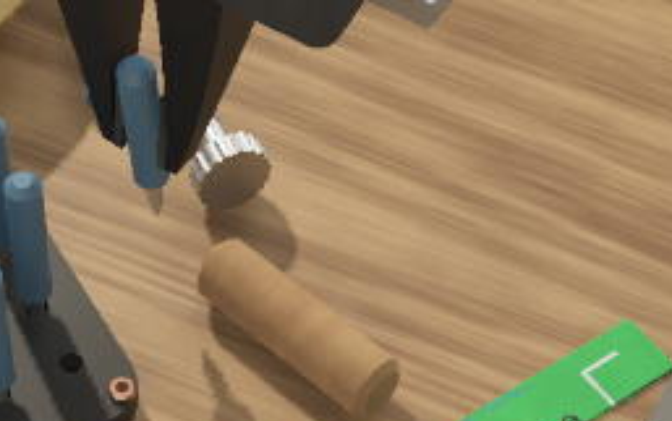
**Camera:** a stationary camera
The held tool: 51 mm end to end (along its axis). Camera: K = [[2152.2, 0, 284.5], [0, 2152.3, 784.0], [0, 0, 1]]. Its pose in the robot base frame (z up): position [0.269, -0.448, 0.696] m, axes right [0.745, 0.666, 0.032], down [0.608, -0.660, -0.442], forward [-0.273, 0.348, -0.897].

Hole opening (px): (71, 362)
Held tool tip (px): (157, 215)
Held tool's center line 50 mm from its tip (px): (135, 66)
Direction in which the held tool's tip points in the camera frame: [0.04, 0.38, 0.93]
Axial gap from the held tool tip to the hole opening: 10.8 mm
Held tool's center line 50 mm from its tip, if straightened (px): (152, 53)
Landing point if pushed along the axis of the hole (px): (158, 246)
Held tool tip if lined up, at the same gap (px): (68, 332)

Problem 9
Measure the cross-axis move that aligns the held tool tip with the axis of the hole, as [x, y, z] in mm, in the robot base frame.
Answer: [8.5, -37.9, 0.0]

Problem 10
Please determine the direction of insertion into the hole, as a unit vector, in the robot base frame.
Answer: [0.00, 0.00, -1.00]

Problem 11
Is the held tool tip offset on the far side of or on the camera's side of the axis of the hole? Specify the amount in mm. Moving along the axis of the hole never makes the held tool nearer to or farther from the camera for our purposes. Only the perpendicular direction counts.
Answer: Far side, 32.2 mm

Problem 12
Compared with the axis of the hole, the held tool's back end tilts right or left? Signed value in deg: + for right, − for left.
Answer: -4

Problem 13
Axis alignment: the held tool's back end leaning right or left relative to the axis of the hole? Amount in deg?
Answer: Left, 4°

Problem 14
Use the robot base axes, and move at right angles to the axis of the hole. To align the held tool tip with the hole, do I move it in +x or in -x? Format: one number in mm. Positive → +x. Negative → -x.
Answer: 8.5

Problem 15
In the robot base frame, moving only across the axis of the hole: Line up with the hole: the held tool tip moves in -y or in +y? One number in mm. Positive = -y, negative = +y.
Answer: 37.9

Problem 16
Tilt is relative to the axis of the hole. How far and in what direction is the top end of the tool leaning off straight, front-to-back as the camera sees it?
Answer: 4° toward the camera
